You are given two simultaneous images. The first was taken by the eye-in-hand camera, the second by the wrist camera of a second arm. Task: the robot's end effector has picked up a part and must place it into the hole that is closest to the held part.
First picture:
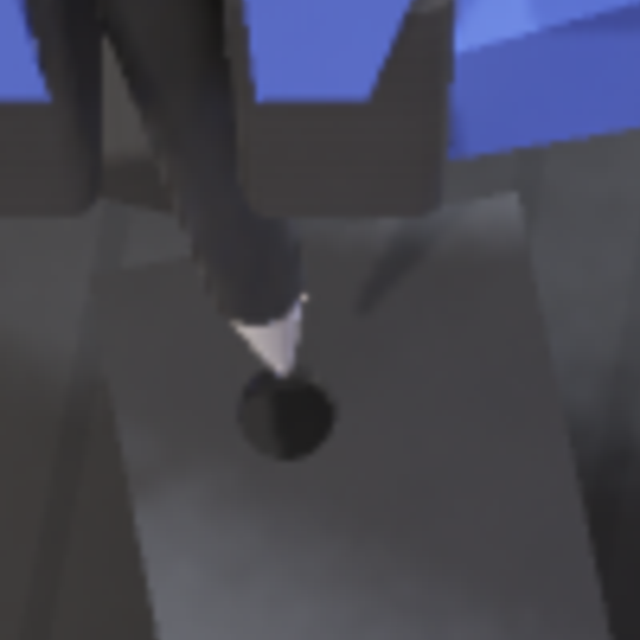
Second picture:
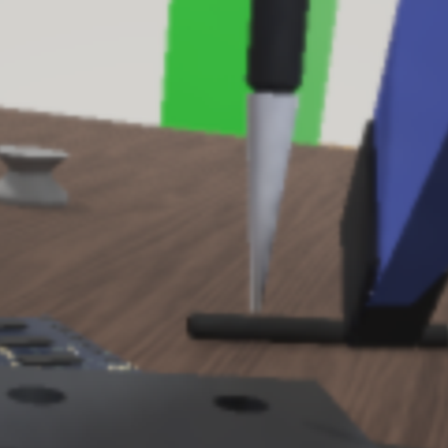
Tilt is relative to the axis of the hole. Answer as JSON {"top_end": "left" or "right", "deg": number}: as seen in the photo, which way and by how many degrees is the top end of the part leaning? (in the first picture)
{"top_end": "left", "deg": 2}

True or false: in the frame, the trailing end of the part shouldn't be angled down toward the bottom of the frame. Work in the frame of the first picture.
True

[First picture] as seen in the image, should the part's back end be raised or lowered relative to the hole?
it should be raised.

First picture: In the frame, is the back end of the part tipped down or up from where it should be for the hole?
down
